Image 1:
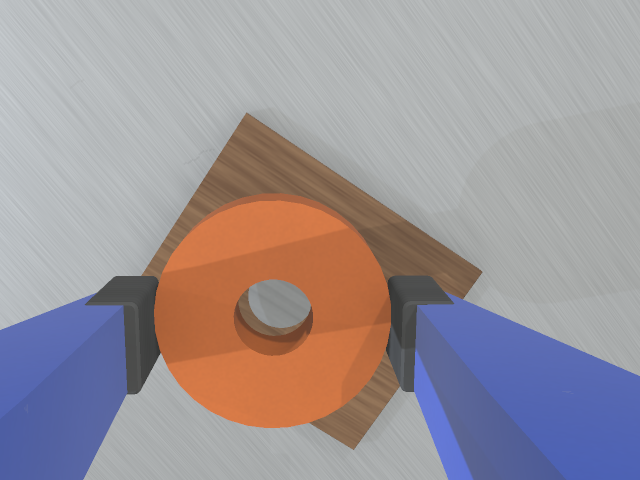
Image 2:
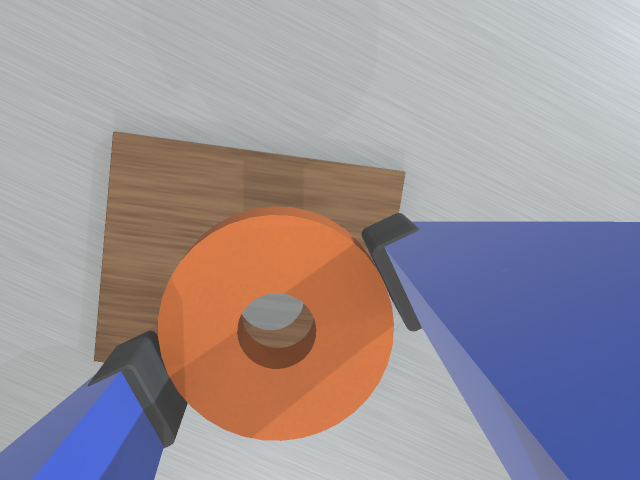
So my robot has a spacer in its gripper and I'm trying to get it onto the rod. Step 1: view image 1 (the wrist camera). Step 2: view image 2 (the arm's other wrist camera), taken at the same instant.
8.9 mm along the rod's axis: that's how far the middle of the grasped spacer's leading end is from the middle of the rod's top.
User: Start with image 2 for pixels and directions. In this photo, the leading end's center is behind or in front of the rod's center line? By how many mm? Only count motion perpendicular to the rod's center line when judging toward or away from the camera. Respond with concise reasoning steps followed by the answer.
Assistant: Image 2: leading end at [277, 313], rod at [270, 298]
Image 1: leading end at [274, 301], rod at [281, 296]
Let g be the gap along the axis, d the offset away from image 2's camera, and s the offset to the right in image 2
s ≈ 1.8 mm
In image 2 it looks 2.9 mm out along the axis: 0.27 g + 0.96 d - 0.02 s = 2.9
In image 1 it looks 1.1 mm out along the axis: 0.27 g - 0.85 d - 0.45 s = 1.1
Solving: g = 8.9 mm, d = 0.6 mm
Answer: behind, 0.6 mm
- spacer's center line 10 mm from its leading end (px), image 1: [273, 315]
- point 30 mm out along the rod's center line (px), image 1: [279, 341]
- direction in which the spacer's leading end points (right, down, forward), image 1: [-0.04, -0.19, 0.98]
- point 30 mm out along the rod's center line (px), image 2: [265, 344]
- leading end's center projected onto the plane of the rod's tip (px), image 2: [278, 301]
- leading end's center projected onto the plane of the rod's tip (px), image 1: [275, 289]
